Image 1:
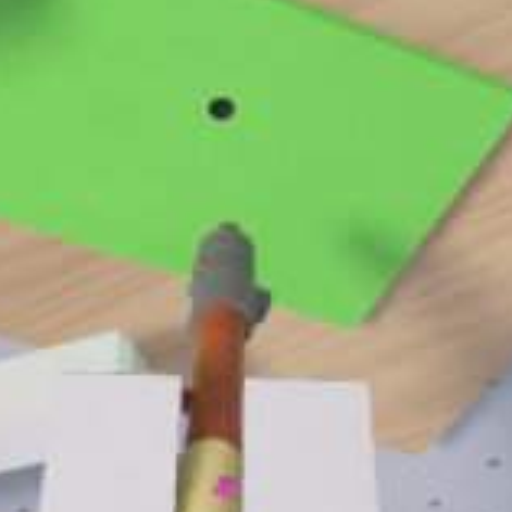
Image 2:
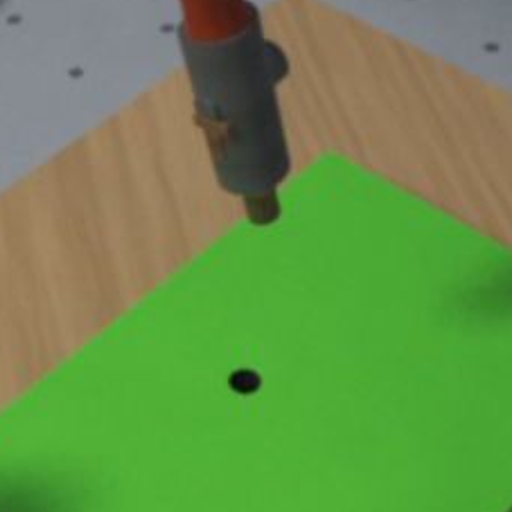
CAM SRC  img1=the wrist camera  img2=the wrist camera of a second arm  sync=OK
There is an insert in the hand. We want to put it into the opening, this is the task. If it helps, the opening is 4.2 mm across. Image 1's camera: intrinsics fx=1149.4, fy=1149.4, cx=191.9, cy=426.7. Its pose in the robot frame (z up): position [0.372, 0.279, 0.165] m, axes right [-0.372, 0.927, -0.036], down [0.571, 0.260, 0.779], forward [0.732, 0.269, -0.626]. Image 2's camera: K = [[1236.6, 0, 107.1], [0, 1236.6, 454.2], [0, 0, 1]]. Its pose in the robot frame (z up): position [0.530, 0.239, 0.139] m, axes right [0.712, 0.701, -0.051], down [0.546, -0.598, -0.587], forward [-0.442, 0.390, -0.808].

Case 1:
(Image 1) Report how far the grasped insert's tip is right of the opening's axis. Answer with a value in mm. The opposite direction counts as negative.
+1

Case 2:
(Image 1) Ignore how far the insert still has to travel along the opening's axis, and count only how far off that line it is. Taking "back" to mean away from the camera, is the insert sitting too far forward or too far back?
too far back

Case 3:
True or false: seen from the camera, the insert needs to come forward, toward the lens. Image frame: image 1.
True

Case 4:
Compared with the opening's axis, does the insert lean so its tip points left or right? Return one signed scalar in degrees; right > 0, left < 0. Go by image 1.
+1

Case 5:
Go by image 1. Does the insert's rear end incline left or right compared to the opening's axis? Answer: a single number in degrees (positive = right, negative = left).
-1

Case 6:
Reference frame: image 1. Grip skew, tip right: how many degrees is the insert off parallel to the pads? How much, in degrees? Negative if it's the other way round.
+1

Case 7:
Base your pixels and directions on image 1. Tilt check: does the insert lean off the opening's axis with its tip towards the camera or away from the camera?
away

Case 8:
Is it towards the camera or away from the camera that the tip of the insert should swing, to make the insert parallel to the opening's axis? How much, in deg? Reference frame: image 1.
towards, 14°
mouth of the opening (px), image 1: (221, 109)
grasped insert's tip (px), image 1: (228, 232)
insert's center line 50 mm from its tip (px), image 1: (211, 464)
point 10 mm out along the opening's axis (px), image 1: (220, 150)
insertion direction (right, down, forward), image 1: [0.04, -0.78, 0.63]
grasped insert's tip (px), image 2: (264, 214)
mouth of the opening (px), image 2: (244, 381)
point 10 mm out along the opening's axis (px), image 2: (248, 327)
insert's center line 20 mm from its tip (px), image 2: (225, 55)
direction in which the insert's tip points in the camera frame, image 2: [0.28, 0.62, 0.73]
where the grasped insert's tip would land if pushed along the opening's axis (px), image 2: (253, 374)
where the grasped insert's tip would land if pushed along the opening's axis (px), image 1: (230, 112)

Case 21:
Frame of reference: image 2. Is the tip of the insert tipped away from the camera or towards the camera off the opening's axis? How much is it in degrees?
towards, 3°

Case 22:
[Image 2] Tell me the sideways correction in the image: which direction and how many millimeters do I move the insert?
Left, 1 mm

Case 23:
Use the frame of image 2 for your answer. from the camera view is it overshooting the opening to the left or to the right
to the right
